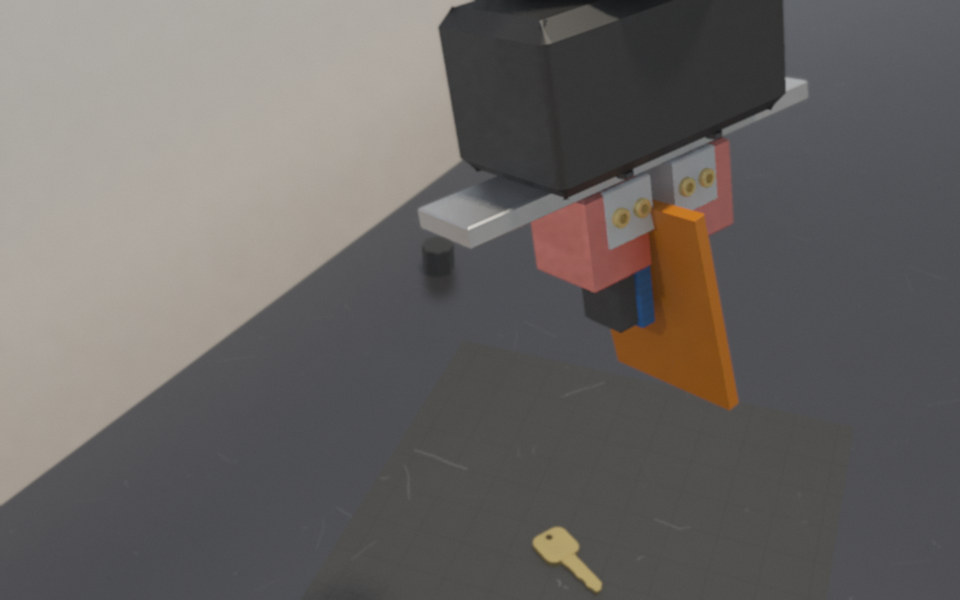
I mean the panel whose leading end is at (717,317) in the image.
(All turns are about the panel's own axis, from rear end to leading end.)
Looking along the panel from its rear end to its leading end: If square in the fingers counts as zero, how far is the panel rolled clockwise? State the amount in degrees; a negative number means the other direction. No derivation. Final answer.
8
